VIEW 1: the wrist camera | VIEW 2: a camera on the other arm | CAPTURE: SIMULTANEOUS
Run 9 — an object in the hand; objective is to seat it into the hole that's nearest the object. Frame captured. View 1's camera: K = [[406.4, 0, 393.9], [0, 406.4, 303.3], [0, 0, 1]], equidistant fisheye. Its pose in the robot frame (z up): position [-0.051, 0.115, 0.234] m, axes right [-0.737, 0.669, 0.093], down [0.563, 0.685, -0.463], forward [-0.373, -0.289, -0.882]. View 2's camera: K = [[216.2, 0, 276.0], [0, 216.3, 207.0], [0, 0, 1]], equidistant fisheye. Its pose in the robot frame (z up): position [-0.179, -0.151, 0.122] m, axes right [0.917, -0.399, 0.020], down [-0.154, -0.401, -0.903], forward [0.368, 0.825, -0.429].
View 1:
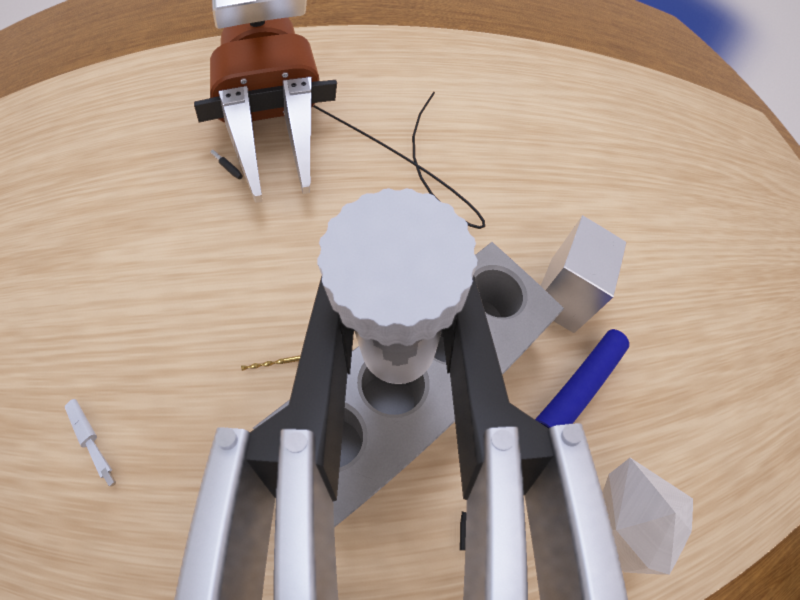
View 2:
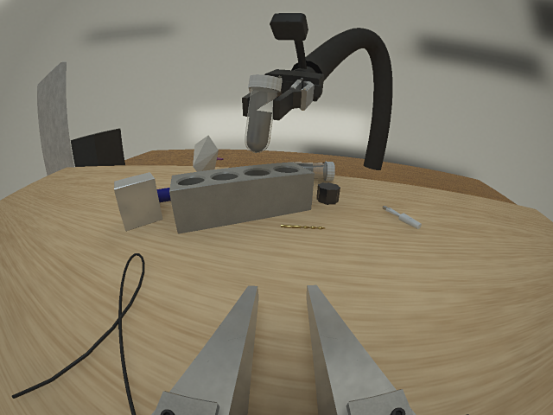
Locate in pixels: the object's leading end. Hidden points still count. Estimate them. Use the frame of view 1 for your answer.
[398, 356]

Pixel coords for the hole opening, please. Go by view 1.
[393, 382]

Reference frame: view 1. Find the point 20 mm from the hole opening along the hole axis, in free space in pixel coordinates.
[398, 369]

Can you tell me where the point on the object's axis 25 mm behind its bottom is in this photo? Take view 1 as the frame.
[398, 337]

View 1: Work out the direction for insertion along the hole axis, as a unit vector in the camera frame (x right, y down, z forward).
[-0.09, 0.46, 0.88]

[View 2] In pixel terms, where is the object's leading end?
[255, 152]

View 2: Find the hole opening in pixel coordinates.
[256, 171]

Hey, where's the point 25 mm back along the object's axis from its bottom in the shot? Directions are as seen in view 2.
[258, 131]

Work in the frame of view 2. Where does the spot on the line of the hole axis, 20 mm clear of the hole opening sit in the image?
[256, 155]

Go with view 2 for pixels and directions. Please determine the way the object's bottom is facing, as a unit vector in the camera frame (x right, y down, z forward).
[-0.14, 0.91, 0.39]

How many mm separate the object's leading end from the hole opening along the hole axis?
24.3 mm

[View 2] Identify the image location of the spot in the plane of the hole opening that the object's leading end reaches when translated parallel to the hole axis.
[255, 172]

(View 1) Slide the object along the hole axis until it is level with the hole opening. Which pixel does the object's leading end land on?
[393, 374]

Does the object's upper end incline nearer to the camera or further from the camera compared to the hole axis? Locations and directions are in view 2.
further

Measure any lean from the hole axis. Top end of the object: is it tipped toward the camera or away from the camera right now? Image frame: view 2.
away

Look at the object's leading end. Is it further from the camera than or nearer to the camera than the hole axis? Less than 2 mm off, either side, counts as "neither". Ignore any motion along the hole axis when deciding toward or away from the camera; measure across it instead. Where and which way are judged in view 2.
nearer

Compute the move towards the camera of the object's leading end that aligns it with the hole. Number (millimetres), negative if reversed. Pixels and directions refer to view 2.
-3.8

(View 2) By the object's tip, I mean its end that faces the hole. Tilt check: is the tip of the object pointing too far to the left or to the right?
left

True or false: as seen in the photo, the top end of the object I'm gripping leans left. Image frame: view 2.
False

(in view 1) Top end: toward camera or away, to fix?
away
